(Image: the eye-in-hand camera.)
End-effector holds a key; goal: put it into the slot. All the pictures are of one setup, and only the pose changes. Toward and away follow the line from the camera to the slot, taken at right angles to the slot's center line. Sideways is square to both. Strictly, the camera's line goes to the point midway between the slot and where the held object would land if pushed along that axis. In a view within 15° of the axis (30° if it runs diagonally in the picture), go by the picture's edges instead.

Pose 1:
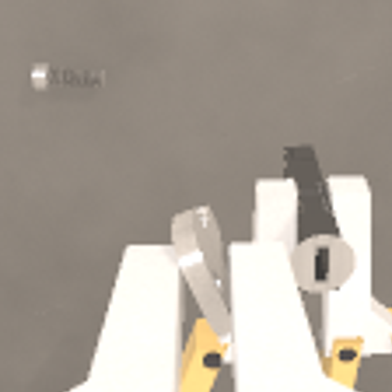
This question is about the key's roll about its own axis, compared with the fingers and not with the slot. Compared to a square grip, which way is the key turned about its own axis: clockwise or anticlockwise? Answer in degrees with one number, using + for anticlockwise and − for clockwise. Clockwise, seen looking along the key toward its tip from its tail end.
22.2
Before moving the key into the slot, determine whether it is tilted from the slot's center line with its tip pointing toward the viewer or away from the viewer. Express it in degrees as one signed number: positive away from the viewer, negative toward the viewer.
8.6
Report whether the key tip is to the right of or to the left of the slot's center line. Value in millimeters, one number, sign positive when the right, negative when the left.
-22
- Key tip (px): (205, 213)
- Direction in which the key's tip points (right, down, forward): [0.00, -0.11, 0.99]

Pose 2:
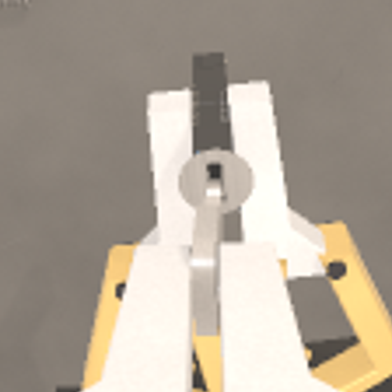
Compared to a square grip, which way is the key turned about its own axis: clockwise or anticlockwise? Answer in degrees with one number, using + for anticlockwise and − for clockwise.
-0.1
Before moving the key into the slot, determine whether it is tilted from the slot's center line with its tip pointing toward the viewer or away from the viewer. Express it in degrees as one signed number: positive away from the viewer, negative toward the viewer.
4.3
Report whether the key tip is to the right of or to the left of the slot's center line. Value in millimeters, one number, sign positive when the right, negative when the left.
0
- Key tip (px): (216, 186)
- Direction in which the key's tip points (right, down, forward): [0.06, -0.28, 0.96]

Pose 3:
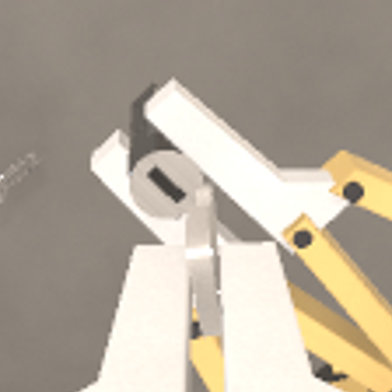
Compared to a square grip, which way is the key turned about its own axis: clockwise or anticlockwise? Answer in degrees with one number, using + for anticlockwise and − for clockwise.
6.9
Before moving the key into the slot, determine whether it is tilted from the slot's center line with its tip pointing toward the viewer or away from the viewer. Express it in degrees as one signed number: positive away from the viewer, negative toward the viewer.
-3.3
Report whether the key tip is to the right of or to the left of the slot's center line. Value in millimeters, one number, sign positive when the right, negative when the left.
7
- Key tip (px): (206, 189)
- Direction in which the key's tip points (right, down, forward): [0.00, -0.26, 0.96]

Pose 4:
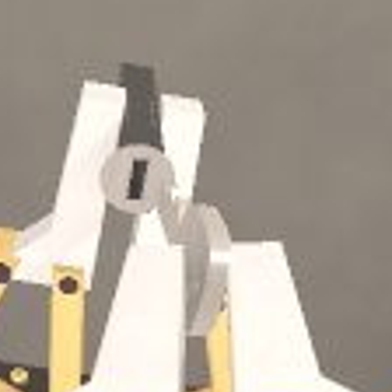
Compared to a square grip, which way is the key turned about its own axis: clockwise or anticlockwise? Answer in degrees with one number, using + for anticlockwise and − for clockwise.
-15.8
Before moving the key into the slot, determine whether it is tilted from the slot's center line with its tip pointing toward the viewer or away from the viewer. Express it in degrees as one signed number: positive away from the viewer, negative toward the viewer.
-1.2
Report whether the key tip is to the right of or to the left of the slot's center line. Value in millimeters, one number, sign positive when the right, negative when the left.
5
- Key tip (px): (166, 187)
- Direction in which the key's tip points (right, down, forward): [-0.21, -0.28, 0.93]

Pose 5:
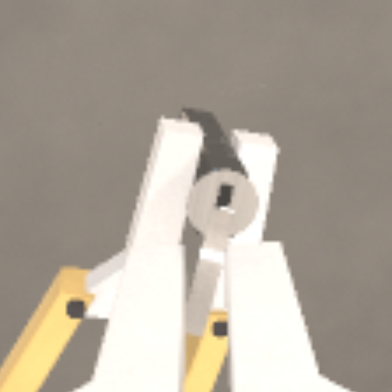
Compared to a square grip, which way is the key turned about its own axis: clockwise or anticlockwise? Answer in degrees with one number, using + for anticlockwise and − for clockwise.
-14.9
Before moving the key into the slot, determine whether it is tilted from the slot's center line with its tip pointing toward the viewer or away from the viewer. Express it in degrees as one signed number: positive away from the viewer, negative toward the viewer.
8.7
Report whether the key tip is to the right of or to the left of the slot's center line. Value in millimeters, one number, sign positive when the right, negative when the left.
0
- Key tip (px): (226, 213)
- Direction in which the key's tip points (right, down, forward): [0.12, -0.11, 0.99]

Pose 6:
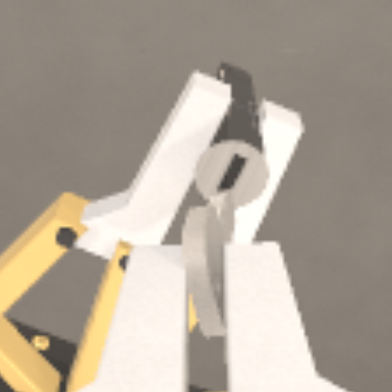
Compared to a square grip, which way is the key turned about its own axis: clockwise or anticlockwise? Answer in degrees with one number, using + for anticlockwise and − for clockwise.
11.6
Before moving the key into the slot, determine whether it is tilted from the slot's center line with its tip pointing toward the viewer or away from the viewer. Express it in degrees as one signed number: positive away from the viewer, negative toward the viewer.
2.9
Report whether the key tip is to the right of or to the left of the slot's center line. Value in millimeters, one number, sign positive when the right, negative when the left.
-1
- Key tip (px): (225, 196)
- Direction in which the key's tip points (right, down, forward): [0.11, -0.22, 0.97]
